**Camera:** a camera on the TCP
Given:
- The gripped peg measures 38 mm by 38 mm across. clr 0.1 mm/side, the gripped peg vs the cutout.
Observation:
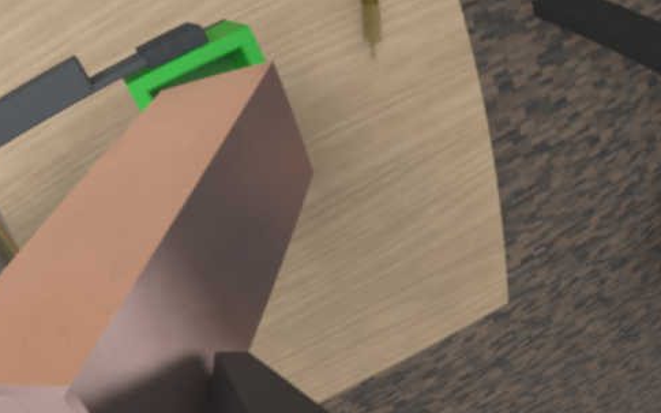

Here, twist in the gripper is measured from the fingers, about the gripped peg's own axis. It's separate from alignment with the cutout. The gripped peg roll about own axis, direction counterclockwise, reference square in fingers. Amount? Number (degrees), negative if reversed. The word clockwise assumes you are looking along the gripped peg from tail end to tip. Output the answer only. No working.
32
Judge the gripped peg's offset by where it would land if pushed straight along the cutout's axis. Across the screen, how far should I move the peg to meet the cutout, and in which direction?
2 mm to the right
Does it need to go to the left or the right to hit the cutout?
right
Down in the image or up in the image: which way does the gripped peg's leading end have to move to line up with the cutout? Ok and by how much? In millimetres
Down, 4 mm
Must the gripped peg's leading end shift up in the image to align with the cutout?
No
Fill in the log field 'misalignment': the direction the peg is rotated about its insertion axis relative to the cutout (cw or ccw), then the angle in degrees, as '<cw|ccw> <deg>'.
cw 3
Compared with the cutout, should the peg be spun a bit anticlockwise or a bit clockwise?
anticlockwise
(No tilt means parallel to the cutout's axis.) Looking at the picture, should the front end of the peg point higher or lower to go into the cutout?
lower
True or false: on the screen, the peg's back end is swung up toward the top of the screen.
False
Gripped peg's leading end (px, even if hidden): (239, 128)
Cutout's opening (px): (218, 113)
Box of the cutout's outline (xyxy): [149, 47, 282, 178]
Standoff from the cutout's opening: 39 mm
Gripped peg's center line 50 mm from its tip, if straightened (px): (290, 177)
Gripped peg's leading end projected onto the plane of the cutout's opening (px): (213, 104)
